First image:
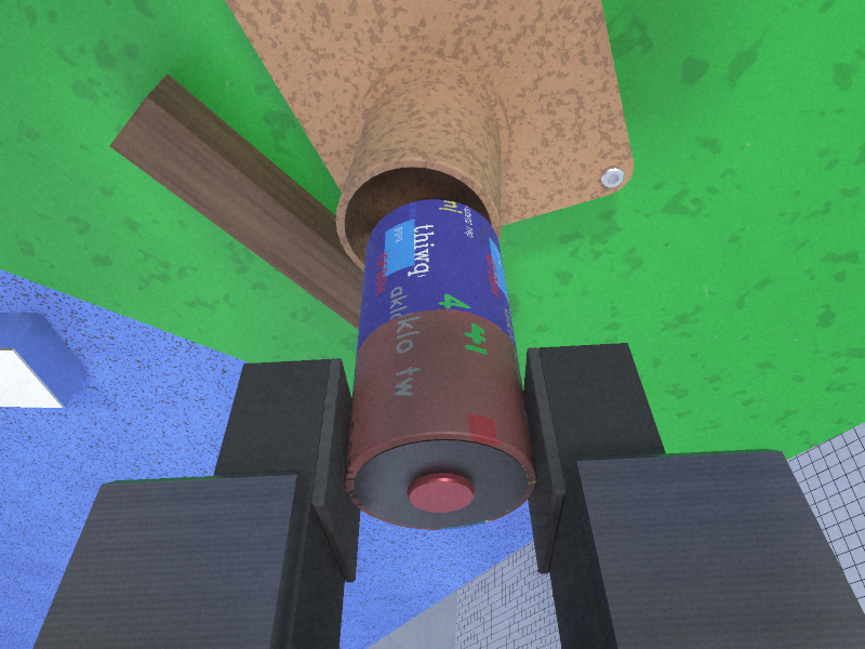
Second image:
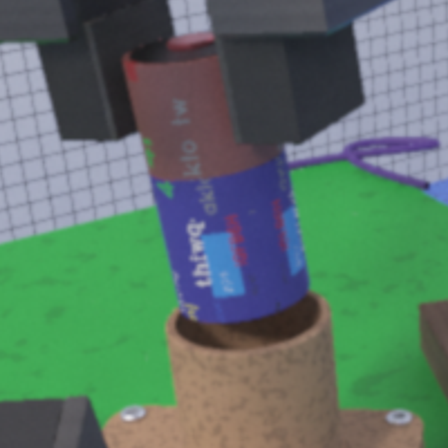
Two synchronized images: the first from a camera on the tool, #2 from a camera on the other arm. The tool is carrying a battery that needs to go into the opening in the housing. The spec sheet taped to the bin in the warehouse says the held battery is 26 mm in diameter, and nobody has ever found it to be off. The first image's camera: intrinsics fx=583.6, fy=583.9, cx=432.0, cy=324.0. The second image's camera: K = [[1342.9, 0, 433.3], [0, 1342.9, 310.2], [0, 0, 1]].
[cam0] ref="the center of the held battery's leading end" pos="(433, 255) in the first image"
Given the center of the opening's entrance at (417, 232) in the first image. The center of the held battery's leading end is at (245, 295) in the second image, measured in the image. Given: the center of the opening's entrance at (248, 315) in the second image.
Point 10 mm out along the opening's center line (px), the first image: (412, 266)
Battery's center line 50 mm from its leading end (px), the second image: (193, 45)
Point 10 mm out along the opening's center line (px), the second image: (243, 269)
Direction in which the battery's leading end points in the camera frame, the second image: [0.13, 0.90, 0.41]
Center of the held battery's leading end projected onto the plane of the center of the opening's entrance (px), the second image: (246, 305)
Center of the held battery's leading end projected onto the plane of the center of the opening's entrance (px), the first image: (434, 248)
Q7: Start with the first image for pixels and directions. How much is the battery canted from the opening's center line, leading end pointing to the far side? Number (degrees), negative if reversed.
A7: 1
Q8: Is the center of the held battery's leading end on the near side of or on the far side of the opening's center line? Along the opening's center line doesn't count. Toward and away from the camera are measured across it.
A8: Far side
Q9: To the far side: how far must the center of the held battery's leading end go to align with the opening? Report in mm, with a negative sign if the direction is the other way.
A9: -3
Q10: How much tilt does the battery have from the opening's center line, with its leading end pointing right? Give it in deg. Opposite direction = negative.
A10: -5
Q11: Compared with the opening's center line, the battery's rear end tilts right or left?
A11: Right
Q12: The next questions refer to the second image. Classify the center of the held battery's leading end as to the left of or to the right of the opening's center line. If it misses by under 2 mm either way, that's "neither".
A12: neither
